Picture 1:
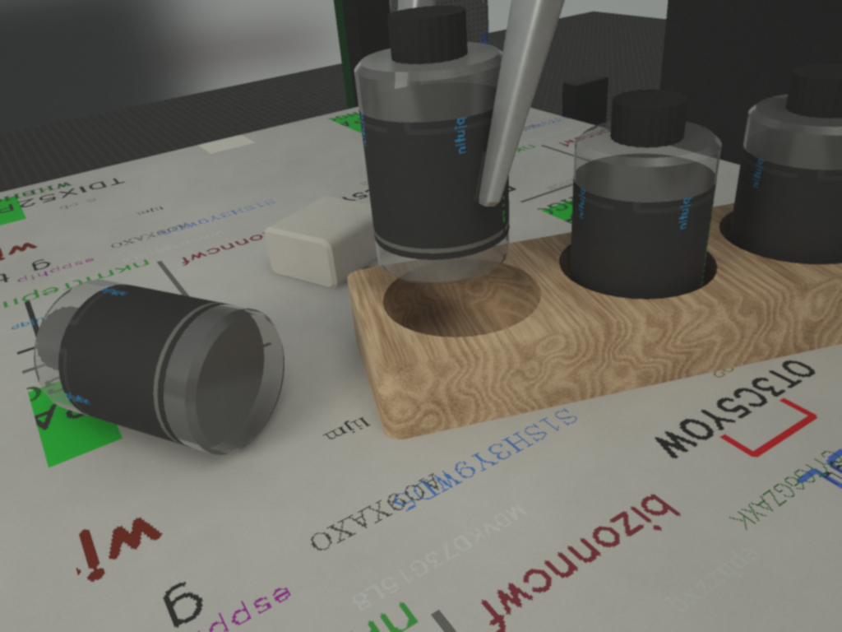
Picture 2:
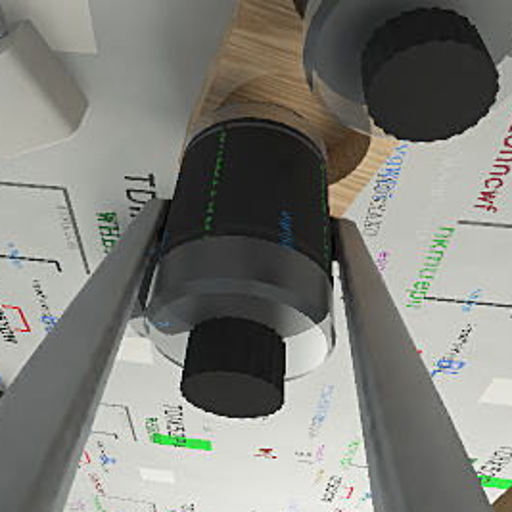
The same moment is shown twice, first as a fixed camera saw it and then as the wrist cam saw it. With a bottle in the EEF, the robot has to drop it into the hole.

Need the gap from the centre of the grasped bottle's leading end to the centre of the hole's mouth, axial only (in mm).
10 mm

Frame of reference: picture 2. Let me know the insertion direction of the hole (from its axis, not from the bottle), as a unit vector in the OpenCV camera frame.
[0.12, -0.65, 0.75]

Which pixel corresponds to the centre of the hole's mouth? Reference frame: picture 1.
(461, 294)

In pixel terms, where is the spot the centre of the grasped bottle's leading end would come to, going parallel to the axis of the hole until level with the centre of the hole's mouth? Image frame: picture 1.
(445, 281)

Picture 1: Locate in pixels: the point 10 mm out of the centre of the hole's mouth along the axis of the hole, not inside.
(459, 267)

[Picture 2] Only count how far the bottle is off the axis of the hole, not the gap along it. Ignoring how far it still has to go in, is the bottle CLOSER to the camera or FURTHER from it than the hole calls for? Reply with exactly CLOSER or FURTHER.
CLOSER

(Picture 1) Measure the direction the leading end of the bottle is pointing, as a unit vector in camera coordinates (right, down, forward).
[0.08, 0.85, 0.51]

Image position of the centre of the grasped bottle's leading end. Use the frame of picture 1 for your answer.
(443, 255)

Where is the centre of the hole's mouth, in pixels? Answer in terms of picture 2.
(289, 138)

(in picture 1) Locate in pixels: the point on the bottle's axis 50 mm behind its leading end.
(433, 108)

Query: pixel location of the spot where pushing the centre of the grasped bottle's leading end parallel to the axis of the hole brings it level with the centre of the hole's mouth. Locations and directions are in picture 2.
(257, 133)

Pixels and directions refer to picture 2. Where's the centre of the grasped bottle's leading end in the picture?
(255, 153)

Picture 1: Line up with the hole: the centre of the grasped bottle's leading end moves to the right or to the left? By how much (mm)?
right, 5 mm
